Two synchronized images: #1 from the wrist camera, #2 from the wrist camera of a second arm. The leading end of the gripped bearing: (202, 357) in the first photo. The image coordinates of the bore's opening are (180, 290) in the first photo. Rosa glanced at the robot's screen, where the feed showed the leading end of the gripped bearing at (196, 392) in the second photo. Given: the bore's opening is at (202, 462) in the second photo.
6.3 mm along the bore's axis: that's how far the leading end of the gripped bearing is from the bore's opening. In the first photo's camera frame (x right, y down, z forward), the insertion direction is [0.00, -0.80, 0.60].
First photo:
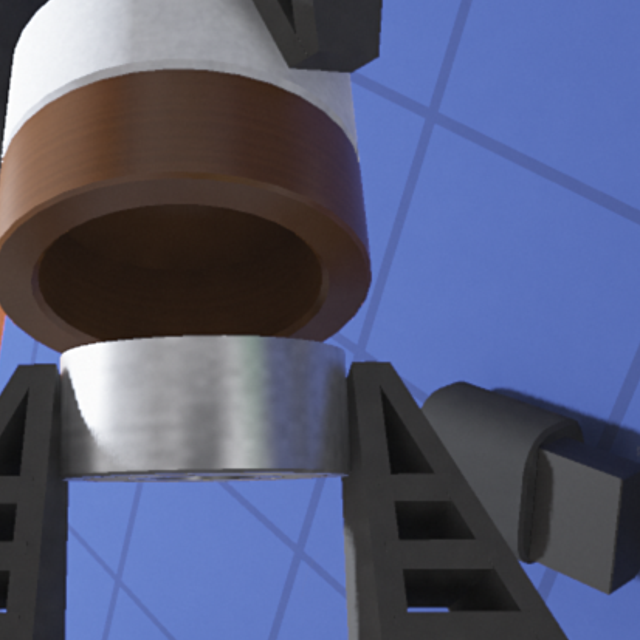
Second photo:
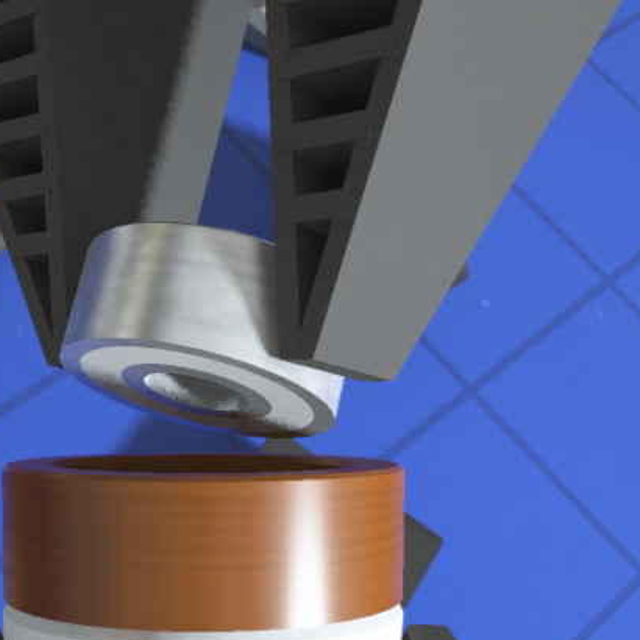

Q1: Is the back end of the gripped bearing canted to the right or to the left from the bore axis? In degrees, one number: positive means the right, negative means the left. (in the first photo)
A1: +1

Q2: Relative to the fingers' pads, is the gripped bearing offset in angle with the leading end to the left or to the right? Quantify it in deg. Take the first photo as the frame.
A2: left, 1°

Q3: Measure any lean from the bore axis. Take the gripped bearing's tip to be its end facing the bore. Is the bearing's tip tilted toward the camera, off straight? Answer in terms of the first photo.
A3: Yes.

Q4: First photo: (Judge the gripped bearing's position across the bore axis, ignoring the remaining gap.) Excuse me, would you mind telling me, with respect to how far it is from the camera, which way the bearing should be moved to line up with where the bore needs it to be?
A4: Nearer the camera
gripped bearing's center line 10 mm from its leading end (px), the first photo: (205, 469)
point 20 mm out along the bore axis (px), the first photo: (179, 495)
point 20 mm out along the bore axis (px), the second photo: (202, 238)
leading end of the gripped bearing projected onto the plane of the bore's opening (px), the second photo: (196, 460)
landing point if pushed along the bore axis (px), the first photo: (202, 298)

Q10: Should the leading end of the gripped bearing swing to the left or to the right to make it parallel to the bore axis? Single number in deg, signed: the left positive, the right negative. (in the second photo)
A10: -13

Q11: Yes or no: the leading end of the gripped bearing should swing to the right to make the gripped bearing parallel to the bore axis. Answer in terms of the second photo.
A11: yes
